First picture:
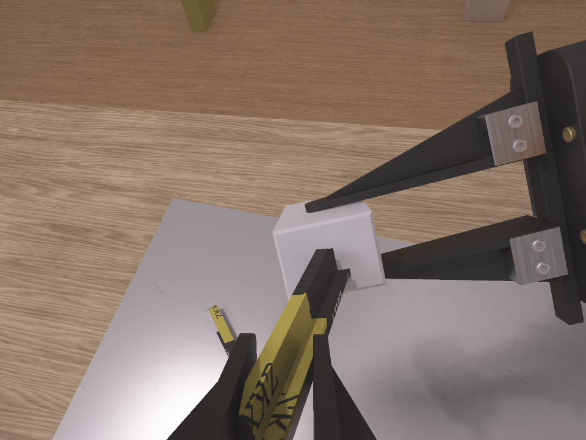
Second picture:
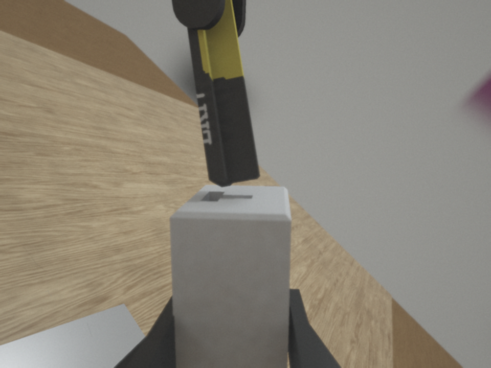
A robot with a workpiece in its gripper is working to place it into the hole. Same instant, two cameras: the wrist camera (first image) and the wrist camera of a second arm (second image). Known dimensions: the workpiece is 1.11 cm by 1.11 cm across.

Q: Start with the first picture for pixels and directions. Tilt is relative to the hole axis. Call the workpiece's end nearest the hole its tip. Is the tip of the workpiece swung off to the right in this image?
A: Yes.
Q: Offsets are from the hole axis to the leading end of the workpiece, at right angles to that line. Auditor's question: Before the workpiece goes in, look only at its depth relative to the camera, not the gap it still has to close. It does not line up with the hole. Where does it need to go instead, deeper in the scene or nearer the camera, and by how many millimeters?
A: Deeper in the scene, 1.9 mm
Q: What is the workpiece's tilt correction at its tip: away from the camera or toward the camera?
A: The tip needs 12° away from the camera.
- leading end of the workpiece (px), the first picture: [326, 264]
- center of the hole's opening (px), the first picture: [330, 266]
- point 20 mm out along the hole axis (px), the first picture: [333, 287]
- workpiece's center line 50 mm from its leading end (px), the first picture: [270, 386]
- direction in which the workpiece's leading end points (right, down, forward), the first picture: [0.29, -0.39, 0.88]
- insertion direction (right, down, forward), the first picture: [0.05, -0.16, 0.99]
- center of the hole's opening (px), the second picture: [228, 196]
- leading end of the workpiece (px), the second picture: [237, 182]
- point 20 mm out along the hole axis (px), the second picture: [228, 110]
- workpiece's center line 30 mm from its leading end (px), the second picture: [219, 64]
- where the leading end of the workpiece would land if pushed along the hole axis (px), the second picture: [237, 195]
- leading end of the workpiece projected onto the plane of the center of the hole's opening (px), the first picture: [326, 261]
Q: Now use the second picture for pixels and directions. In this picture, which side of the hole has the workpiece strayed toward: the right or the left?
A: It has strayed toward the right.
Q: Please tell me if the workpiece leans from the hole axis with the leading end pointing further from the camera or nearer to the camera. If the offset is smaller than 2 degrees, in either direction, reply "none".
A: nearer
